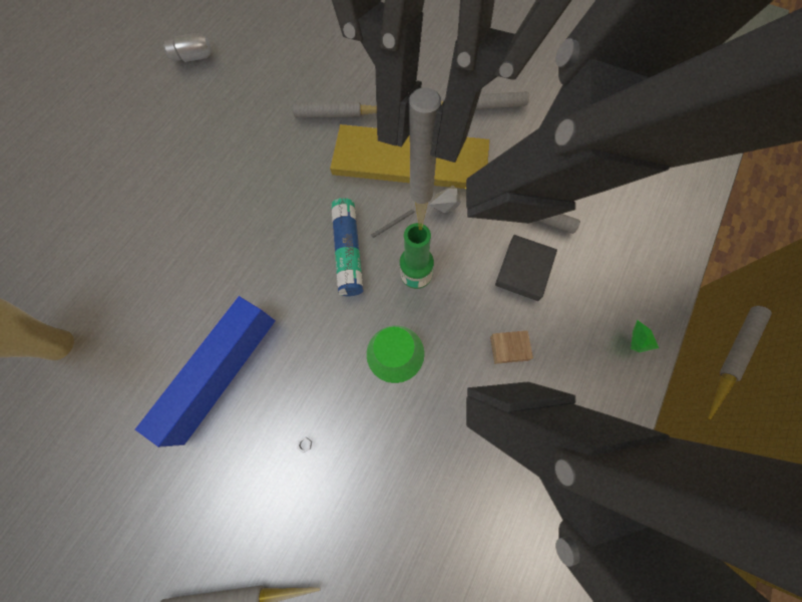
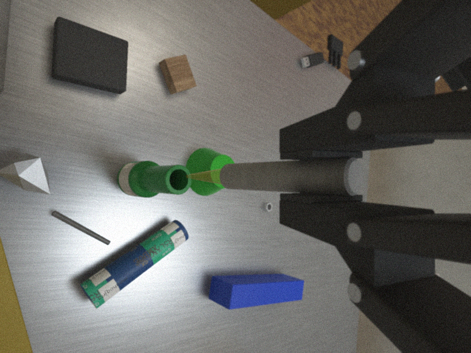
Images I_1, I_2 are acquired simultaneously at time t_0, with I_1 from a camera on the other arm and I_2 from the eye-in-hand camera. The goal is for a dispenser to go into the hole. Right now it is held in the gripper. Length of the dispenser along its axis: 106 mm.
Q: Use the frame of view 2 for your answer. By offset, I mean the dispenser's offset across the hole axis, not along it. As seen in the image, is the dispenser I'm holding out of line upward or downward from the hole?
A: upward
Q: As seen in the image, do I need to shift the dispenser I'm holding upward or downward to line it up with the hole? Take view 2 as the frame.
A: downward
